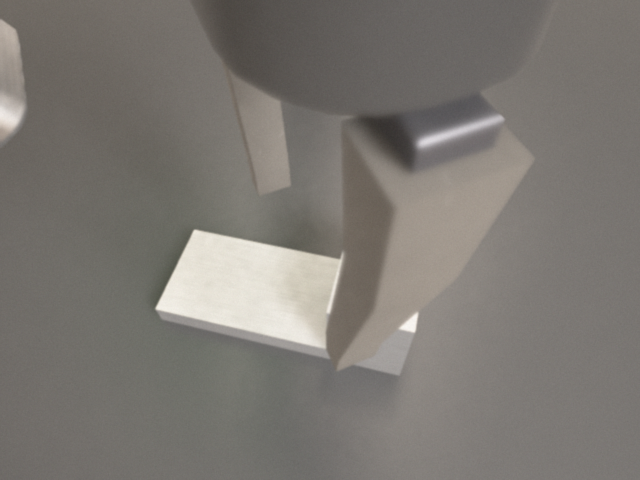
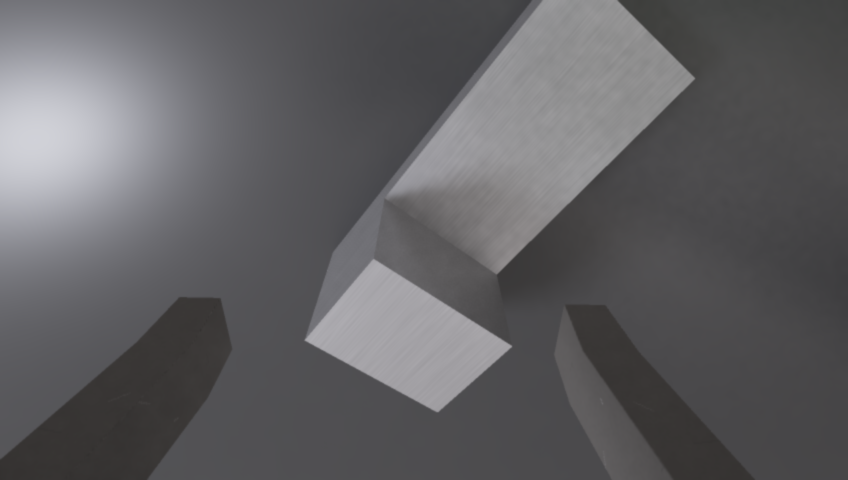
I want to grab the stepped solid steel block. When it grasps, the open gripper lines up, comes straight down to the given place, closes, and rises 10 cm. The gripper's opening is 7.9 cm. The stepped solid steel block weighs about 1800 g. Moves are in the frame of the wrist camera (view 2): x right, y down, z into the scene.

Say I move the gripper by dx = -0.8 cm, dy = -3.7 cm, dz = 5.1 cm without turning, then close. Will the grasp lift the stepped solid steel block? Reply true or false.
false

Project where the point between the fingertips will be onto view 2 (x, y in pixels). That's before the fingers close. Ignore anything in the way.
(379, 192)

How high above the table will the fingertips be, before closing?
3.5 cm

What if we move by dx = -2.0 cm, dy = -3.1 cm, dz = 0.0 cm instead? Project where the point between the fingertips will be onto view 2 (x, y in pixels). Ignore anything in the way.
(308, 197)

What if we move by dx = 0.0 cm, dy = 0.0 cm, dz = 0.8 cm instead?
(394, 322)

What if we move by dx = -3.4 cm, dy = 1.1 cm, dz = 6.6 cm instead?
(312, 326)

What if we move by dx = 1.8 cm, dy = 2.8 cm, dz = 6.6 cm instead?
(452, 371)
